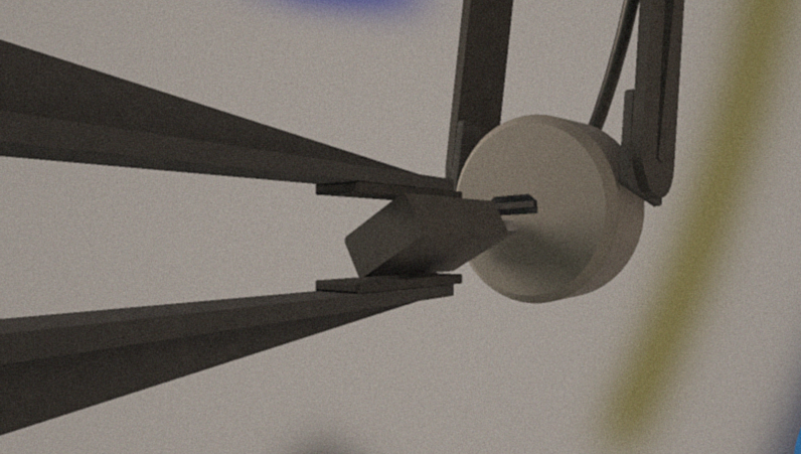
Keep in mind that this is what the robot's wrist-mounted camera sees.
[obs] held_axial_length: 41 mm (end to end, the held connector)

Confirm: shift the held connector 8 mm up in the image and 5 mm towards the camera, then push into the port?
No. Tilt the held connector's back end 4° away from the camera, pivoting on its tip. Roll it 28° clockwise, as seen from its back end. Then make that move, and slide it straight in.

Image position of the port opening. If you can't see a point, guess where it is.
(511, 205)

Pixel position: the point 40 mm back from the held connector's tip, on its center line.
(384, 236)

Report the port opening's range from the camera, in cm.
15.3 cm

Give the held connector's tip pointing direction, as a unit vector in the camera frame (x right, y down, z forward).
[0.60, 0.00, 0.80]

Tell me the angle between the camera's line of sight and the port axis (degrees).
33°

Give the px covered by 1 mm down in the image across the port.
4.2

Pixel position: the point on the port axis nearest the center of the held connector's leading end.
(507, 205)

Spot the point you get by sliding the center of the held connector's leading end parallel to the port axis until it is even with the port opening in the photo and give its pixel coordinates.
(496, 236)
